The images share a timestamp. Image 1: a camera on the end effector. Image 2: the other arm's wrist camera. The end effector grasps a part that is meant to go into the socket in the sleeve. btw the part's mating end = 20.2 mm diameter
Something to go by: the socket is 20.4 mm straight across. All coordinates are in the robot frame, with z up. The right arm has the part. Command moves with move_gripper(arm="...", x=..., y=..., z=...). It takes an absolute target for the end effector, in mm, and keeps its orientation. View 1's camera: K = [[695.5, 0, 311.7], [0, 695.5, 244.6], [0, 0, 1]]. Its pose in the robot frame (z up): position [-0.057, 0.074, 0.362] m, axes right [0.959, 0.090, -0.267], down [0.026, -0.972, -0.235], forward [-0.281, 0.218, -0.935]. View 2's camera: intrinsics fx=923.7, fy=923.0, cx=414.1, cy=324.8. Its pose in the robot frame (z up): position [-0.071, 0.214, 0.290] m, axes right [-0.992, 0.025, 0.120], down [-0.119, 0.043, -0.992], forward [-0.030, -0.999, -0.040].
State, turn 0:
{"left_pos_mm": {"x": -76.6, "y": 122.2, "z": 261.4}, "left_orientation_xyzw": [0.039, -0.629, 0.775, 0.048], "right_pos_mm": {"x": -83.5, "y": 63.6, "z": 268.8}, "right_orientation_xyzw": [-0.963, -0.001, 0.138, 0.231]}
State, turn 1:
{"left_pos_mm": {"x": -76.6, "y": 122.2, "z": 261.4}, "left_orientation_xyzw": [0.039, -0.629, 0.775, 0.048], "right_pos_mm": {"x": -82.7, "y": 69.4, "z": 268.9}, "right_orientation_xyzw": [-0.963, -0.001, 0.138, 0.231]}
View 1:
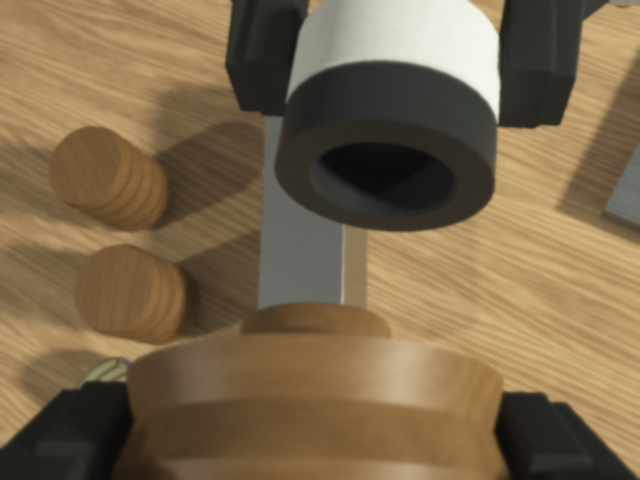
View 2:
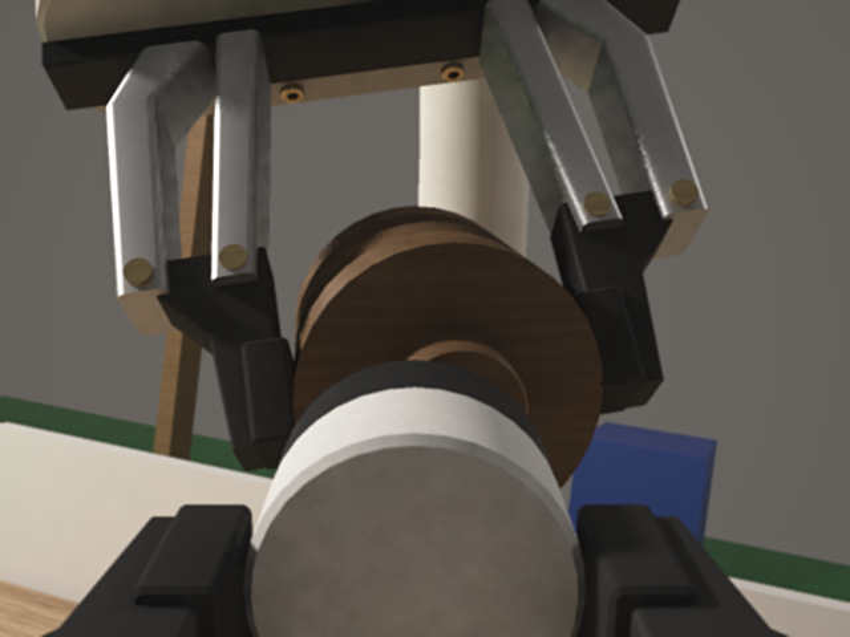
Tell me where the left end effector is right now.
{"x": -76.6, "y": 122.2, "z": 261.4}
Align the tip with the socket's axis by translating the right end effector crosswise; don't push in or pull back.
move_gripper(arm="right", x=-76.4, y=69.0, z=267.2)
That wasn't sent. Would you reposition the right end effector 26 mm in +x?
move_gripper(arm="right", x=-56.7, y=69.4, z=268.9)
